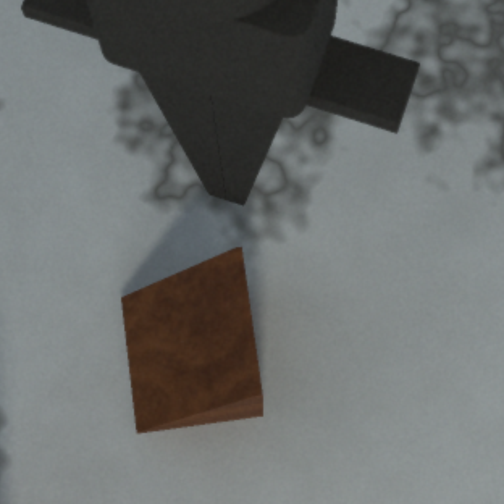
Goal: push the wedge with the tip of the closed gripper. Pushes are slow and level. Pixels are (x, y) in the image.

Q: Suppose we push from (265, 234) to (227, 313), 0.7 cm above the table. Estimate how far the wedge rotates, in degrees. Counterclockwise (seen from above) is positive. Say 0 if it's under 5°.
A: 0
